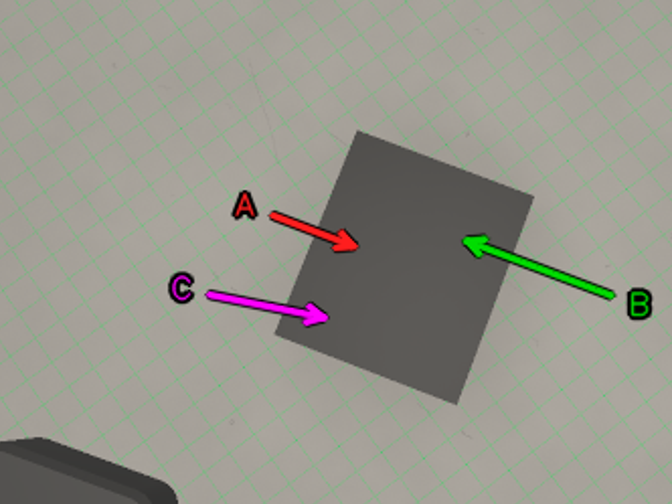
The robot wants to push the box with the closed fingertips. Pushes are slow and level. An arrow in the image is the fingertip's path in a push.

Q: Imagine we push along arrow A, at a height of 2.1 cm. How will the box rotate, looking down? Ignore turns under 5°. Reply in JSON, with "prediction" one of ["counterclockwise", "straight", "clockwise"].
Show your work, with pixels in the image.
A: The push goes from [273, 215] to [353, 246].
In the image, it goes mostly right.
The center of mass is at [406, 268].
The push's line passes through the center of mass.
Pushing right, through the center of mass, slides it with almost no turn.
Answer: {"prediction": "straight"}
